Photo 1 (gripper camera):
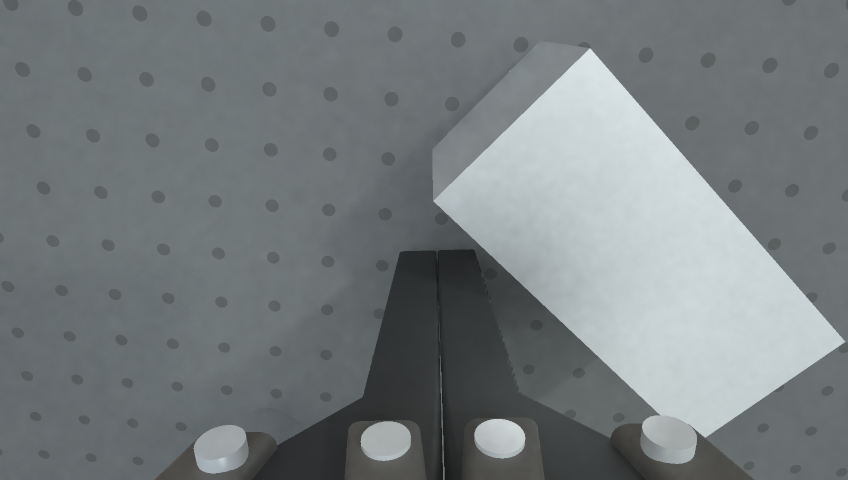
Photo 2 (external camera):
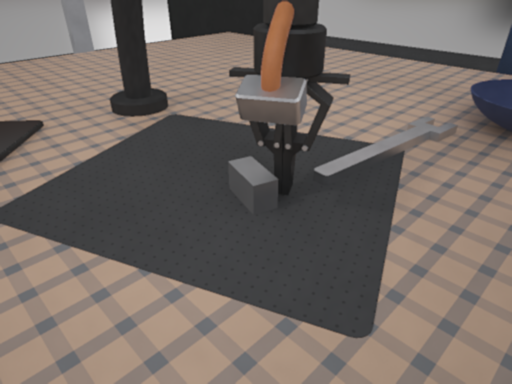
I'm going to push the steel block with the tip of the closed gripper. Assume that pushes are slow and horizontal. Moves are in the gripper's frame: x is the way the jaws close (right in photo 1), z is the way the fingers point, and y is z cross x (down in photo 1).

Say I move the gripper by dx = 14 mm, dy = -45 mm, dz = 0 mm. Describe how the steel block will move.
It slides, and turns clockwise by about 40° (seen from above).
